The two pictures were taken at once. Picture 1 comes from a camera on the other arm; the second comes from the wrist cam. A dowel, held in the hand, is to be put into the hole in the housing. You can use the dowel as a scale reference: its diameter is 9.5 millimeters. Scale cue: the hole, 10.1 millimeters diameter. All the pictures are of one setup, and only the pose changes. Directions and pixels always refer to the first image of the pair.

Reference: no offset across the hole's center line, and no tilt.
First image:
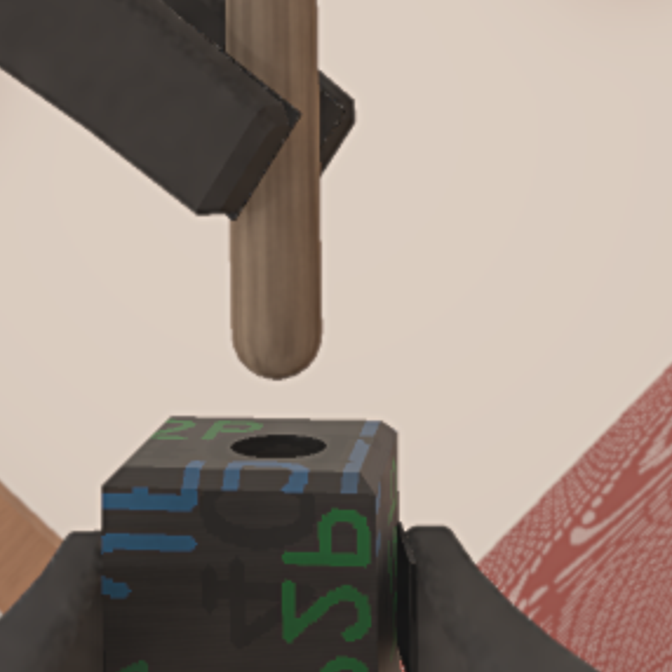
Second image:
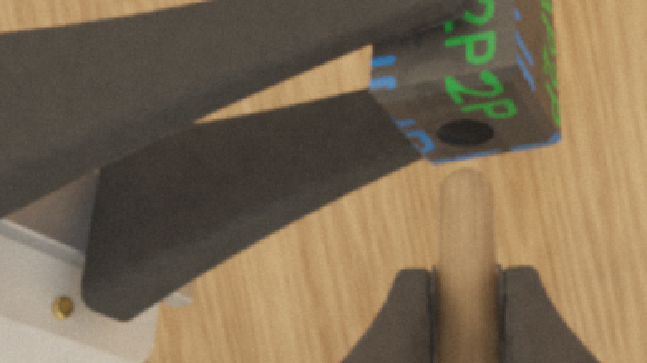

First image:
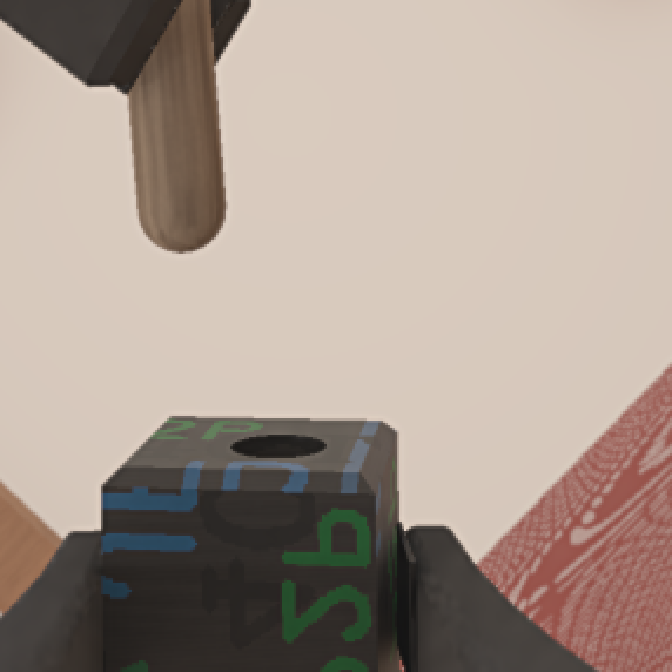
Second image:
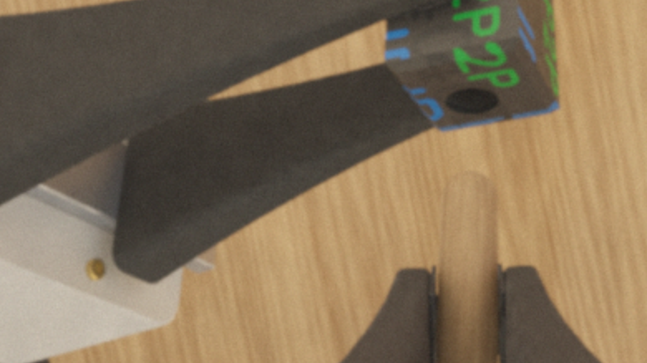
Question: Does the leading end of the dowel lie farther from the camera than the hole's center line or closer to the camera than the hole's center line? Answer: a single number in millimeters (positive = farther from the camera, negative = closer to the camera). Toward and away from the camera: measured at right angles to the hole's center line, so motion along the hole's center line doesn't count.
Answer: 5
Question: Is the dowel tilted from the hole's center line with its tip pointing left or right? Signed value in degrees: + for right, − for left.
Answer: 4

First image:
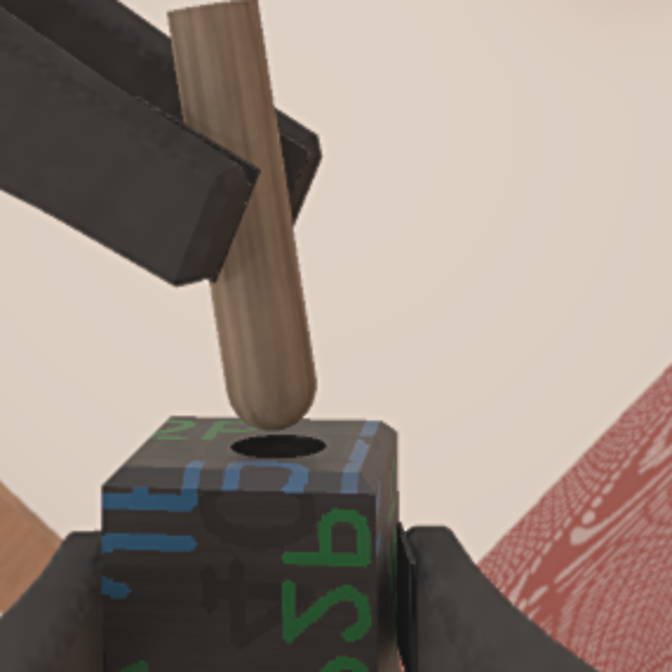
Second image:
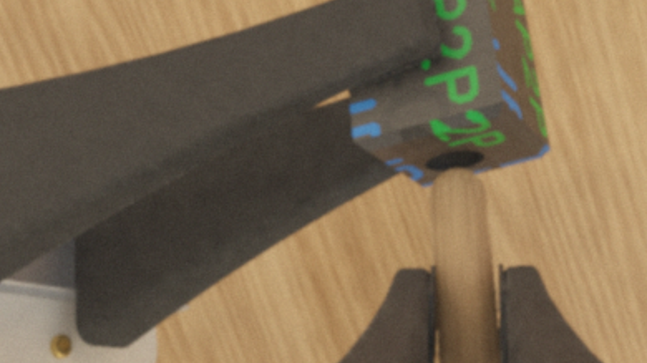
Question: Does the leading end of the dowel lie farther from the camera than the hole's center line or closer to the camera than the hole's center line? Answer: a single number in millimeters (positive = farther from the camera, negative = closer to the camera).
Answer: 0
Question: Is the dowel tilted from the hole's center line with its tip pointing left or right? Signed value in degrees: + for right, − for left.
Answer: 8
